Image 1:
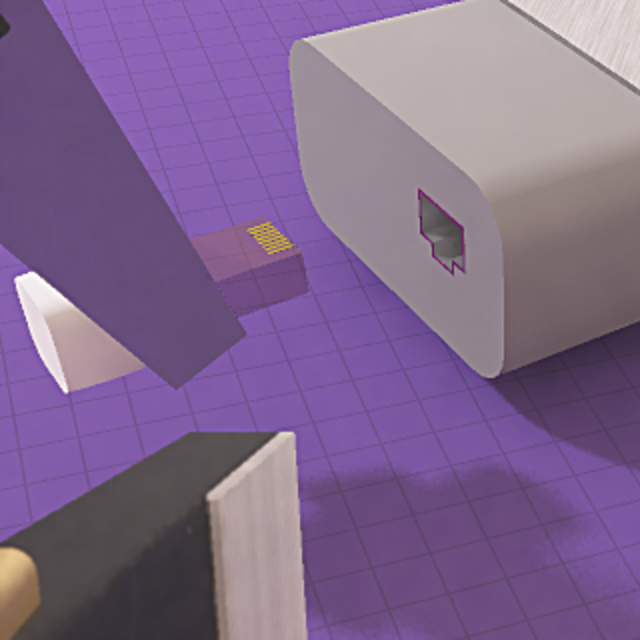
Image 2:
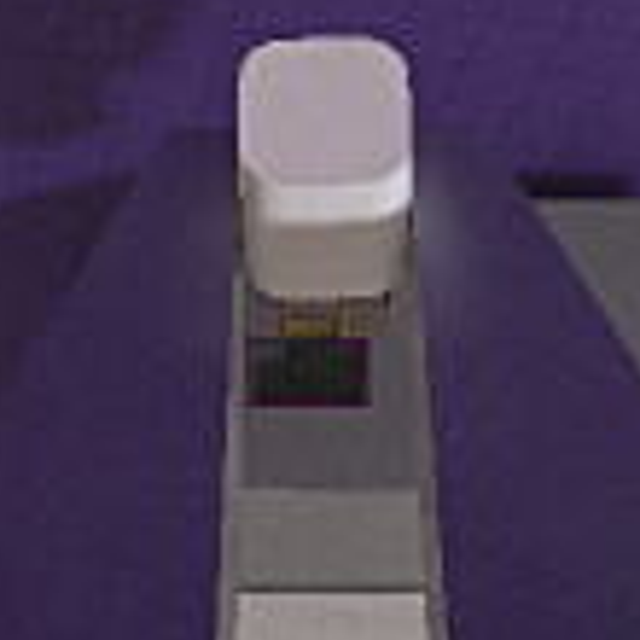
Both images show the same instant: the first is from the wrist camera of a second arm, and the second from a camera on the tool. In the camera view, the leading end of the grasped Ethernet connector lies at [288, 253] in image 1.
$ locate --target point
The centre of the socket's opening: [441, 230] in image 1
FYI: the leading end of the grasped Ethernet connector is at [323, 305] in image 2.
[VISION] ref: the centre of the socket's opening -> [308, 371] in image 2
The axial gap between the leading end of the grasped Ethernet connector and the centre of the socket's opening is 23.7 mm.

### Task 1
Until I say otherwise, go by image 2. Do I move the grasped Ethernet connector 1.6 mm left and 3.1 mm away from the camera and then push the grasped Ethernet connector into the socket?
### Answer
Yes. It's already straight, so go ahead.
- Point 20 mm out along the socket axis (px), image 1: [319, 270]
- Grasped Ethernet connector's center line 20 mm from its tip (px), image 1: [150, 299]
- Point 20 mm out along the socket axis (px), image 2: [306, 292]
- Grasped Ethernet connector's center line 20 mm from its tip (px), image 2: [324, 201]
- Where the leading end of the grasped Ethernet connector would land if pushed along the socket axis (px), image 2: [324, 398]
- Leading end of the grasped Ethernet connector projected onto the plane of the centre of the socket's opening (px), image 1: [434, 207]
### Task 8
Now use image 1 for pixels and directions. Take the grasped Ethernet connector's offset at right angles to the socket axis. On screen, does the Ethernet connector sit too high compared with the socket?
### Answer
Yes
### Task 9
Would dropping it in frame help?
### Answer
Yes
